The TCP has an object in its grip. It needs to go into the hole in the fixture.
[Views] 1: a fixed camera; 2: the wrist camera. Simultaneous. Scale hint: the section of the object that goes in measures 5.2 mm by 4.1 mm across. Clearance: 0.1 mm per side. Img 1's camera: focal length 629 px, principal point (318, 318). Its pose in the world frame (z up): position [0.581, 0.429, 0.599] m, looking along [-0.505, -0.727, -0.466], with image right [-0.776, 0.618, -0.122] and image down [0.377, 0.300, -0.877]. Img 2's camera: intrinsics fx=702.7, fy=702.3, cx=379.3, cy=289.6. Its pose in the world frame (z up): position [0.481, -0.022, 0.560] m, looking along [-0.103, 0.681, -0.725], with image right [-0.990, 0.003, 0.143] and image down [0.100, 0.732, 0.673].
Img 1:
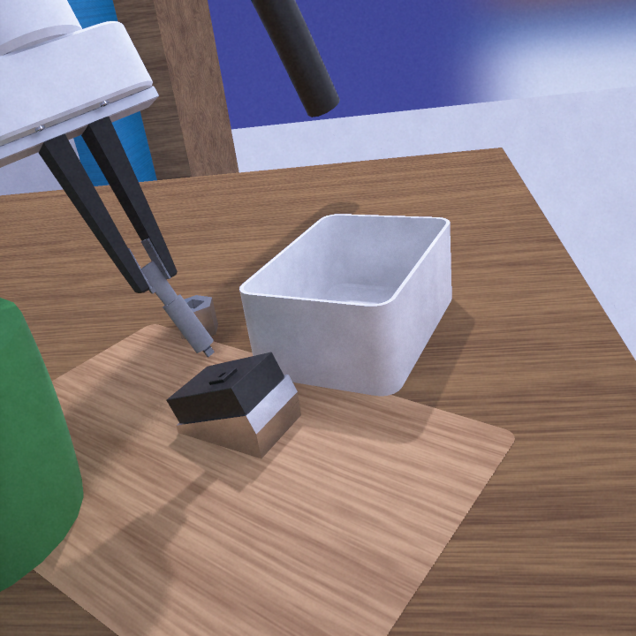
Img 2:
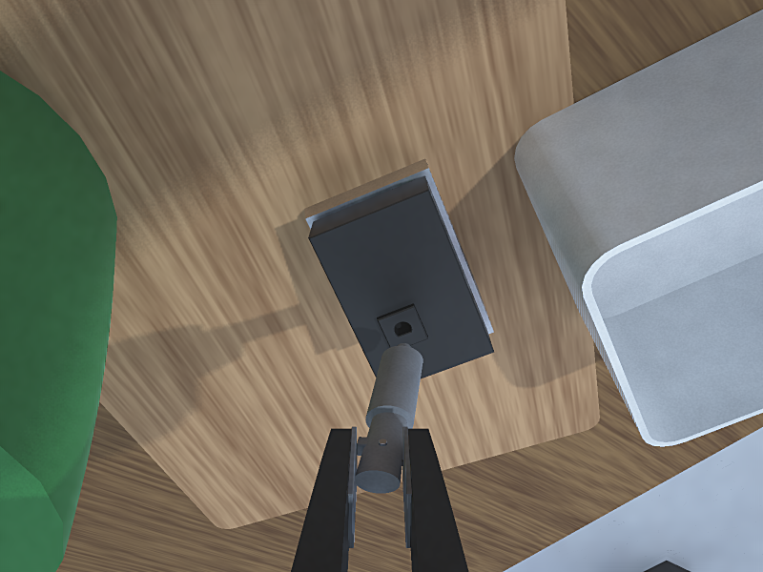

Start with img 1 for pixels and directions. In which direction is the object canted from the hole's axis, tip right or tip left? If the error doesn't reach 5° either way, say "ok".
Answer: right

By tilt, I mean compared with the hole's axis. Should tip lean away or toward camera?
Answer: toward

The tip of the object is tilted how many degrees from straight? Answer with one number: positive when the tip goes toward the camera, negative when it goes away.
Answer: -2°

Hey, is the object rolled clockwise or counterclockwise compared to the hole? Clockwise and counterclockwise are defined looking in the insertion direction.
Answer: clockwise

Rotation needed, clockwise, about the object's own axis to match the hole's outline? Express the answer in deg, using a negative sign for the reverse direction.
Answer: -23
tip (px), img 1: (210, 354)
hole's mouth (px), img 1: (222, 374)
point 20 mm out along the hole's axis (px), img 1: (205, 345)
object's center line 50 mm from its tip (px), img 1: (158, 283)
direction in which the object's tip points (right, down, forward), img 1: [0.52, 0.80, 0.31]
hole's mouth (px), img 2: (402, 329)
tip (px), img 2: (404, 350)
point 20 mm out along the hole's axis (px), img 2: (404, 360)
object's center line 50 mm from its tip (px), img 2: (383, 450)
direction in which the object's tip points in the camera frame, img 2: [0.13, -0.39, 0.91]
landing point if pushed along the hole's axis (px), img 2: (402, 330)
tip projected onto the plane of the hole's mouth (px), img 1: (222, 374)

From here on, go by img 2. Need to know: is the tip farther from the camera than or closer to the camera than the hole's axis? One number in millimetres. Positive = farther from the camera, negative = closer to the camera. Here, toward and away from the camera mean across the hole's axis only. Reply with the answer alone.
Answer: 0
